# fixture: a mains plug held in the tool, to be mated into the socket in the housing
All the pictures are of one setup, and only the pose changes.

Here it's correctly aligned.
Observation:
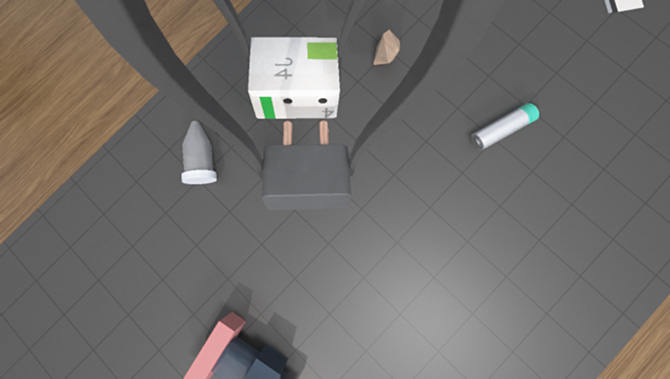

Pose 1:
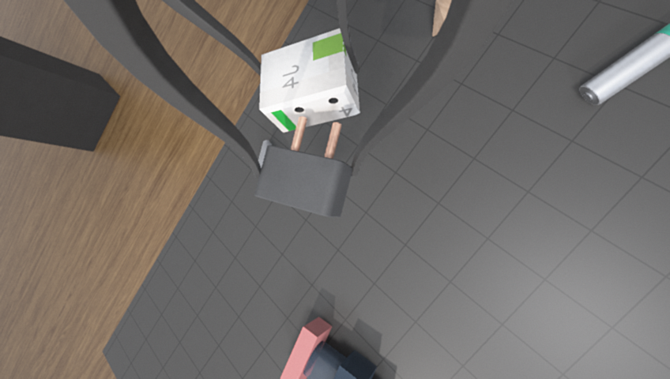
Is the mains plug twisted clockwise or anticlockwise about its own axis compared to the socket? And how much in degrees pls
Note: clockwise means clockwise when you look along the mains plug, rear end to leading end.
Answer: 3° clockwise
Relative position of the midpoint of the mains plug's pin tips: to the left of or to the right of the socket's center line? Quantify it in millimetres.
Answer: 1.9 mm right
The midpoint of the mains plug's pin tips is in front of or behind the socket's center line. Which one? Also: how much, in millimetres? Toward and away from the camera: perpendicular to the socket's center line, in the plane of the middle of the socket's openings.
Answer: 0.8 mm in front
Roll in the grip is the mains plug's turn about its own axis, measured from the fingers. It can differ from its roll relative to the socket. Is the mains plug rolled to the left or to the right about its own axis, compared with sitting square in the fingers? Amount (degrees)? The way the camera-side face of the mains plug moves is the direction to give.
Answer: 23° left
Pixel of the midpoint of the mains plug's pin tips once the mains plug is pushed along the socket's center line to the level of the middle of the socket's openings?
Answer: [319, 104]
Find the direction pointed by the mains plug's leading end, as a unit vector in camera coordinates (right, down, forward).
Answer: [0.25, -0.97, 0.01]

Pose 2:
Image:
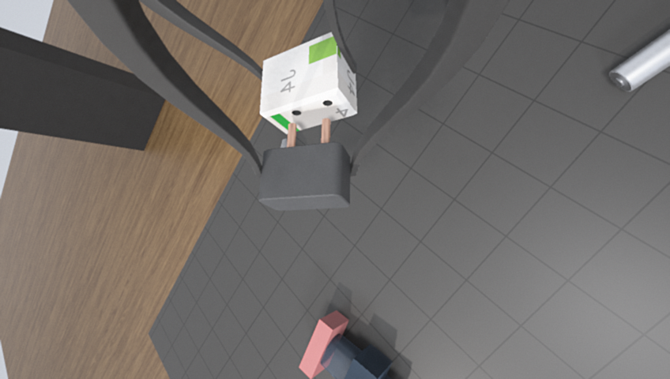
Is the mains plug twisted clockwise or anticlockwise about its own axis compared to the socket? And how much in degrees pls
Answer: 10° clockwise
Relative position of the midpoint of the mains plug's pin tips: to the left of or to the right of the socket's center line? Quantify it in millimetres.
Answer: 1.2 mm left
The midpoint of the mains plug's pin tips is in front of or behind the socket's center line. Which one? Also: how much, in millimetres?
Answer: 1.7 mm behind
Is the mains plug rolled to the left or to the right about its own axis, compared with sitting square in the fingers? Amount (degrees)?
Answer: 21° left
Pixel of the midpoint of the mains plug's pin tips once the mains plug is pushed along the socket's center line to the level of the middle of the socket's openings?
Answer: [309, 109]
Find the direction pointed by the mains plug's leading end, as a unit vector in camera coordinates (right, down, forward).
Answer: [0.03, -0.96, 0.29]
